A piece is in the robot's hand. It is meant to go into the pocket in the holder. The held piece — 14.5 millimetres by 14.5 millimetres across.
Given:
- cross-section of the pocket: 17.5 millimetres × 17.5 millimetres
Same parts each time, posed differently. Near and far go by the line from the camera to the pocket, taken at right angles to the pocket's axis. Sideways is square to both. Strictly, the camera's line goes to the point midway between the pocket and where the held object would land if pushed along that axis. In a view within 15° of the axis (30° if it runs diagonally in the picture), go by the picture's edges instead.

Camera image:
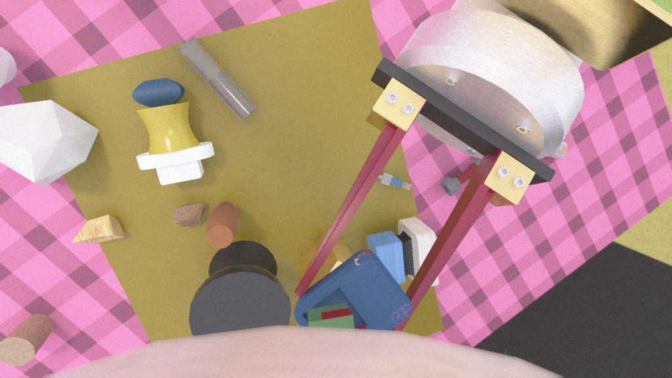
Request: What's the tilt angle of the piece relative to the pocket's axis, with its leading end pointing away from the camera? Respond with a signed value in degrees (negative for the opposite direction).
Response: 4

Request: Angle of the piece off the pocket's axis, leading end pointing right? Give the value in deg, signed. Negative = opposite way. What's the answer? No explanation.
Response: -5

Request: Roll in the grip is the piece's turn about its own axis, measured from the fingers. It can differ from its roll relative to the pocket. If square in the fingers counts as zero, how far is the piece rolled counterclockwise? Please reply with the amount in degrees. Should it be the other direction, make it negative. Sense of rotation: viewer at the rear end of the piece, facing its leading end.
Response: 6

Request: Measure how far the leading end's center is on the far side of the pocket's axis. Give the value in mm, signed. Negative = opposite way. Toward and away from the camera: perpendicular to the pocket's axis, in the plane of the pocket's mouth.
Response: 1

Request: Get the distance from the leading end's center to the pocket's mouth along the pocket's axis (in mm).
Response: 2 mm

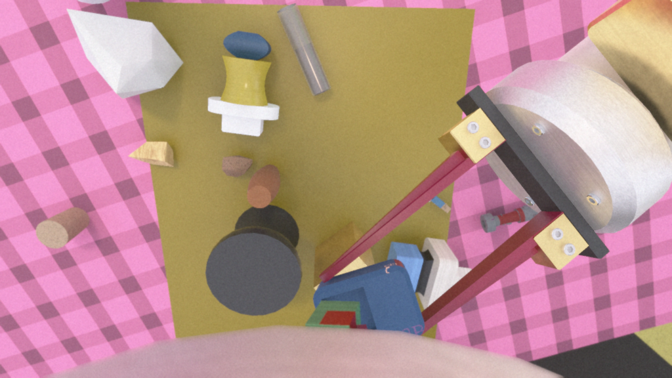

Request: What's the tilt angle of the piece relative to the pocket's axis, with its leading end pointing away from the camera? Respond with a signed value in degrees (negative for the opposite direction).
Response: -7

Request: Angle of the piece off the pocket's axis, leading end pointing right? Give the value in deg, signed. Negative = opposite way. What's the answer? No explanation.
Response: 7

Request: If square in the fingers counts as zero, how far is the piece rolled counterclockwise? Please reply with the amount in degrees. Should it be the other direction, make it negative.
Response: 1

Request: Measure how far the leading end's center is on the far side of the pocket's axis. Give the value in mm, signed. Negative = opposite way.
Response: 0

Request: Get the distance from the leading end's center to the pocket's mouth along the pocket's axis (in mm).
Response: 9 mm

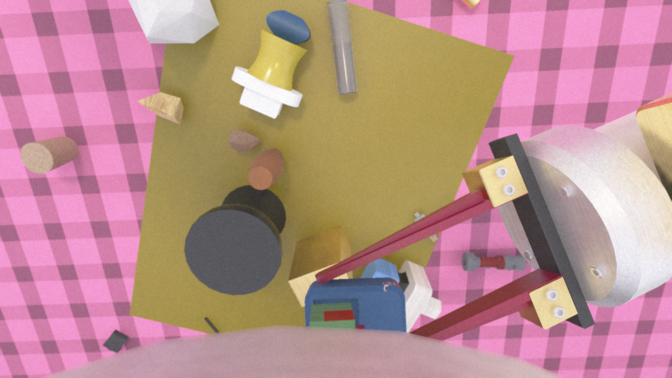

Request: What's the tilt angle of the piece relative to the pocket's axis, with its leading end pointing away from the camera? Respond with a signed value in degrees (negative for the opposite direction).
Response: 0

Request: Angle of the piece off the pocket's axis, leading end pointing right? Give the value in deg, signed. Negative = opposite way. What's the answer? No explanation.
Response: -4

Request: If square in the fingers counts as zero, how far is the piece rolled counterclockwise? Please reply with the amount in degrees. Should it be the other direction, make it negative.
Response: 0

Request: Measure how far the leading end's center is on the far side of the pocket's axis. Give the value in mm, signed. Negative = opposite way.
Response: -2

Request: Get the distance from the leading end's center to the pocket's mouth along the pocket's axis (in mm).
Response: 7 mm

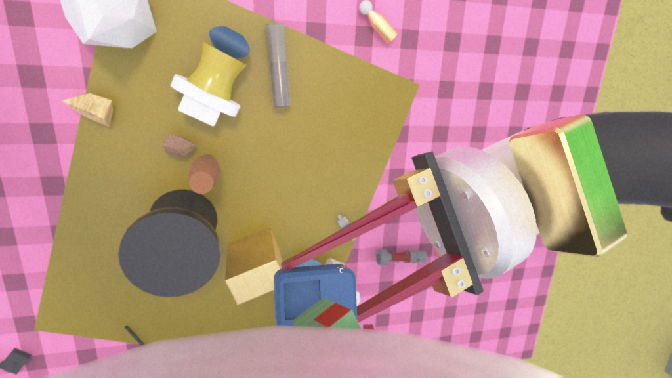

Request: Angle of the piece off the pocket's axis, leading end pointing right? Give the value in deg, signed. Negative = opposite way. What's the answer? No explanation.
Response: -15

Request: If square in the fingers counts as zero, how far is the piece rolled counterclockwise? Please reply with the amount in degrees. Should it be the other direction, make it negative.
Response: 25

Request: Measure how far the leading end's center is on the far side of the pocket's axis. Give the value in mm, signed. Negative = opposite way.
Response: -2

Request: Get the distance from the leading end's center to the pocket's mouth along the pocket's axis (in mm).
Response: 43 mm

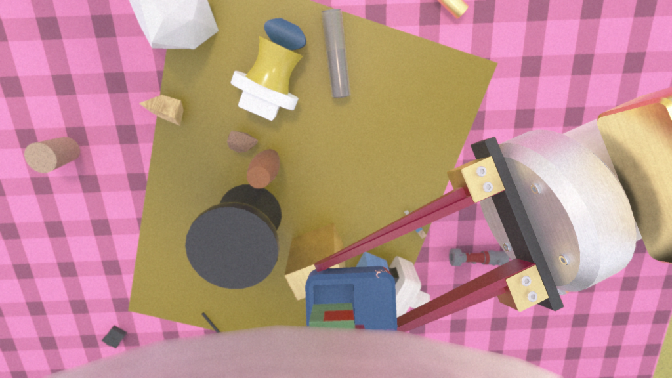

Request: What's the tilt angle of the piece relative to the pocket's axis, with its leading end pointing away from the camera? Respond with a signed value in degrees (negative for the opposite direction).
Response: 0

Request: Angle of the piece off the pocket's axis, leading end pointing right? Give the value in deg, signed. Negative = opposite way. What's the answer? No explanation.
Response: 0

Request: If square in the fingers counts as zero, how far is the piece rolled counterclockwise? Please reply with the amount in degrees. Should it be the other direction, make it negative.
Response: 0

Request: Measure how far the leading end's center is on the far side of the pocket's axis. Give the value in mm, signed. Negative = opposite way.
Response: 0

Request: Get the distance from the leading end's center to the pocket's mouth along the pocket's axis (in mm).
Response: 24 mm

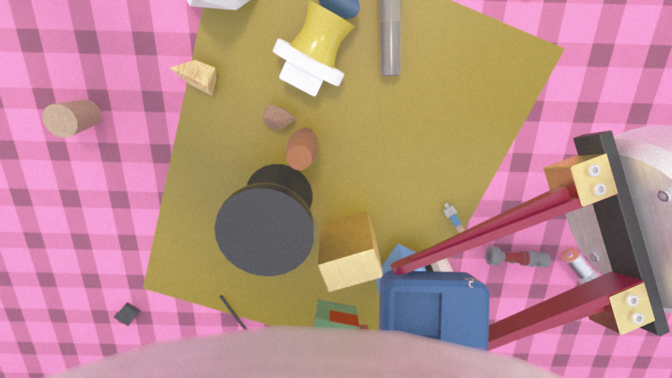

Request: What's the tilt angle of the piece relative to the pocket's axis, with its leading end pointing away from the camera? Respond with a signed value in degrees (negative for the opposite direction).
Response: 0

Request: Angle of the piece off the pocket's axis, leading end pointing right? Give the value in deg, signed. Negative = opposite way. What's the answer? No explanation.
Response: 0

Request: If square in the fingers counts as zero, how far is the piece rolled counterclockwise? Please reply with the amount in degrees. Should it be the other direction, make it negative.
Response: -13

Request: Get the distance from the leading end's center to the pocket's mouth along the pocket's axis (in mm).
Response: 0 mm

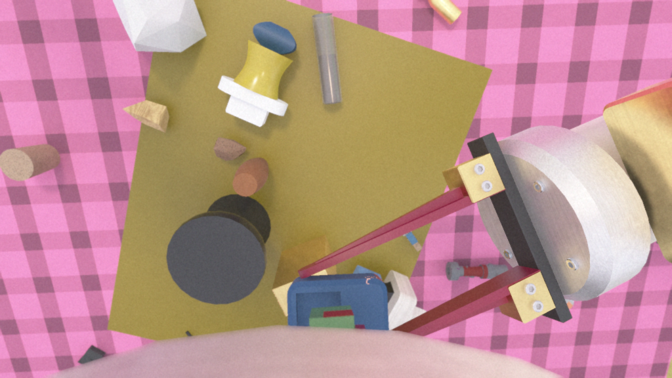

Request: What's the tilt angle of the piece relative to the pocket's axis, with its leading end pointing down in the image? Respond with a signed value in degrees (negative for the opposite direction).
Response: 4

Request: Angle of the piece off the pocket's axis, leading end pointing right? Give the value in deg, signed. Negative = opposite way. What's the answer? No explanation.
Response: -1

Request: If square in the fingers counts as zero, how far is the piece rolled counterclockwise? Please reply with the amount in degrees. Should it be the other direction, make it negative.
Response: 1

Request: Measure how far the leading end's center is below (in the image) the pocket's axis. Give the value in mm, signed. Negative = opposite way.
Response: 2

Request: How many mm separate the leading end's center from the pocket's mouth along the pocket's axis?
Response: Unclear from nearly end-on: roughly 2 to 19 mm. A side view would help.

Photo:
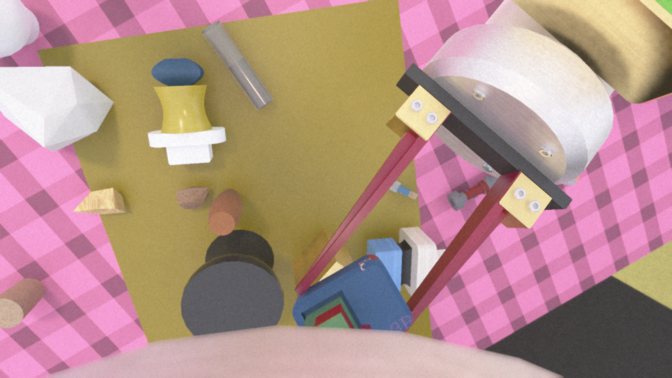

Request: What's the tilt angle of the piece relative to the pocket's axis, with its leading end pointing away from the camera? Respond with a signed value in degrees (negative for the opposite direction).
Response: 0

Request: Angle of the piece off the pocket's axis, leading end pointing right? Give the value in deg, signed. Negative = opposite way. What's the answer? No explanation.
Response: 0

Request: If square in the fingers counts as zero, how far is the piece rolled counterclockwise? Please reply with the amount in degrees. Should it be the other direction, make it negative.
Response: 27

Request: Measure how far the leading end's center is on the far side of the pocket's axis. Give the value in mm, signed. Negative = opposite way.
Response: 0

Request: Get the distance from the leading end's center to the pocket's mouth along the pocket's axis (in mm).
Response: 0 mm
